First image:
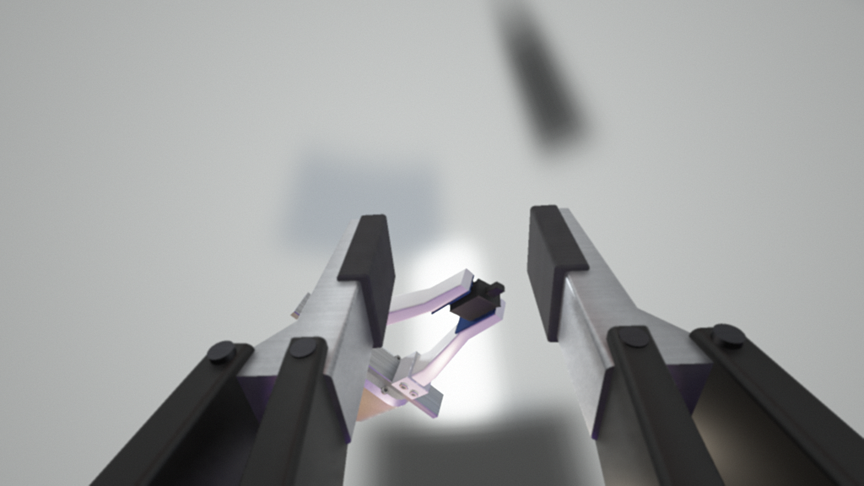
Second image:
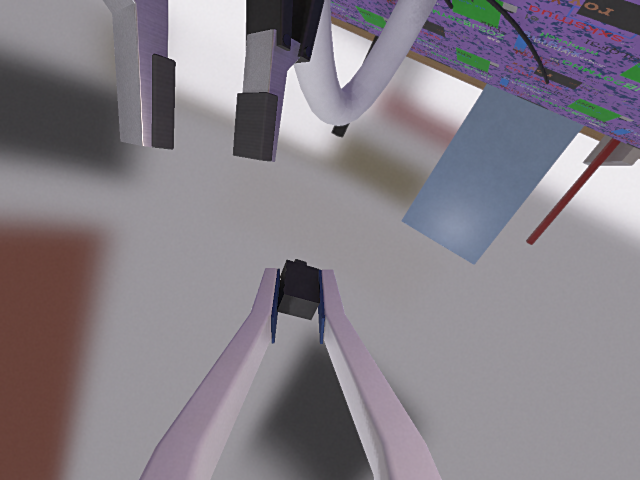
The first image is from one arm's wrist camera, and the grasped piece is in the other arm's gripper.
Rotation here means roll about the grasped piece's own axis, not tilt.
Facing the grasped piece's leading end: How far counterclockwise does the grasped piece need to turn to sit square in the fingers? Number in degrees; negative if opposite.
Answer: -18

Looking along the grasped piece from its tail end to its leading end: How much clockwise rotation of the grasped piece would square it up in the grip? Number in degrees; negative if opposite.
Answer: -18
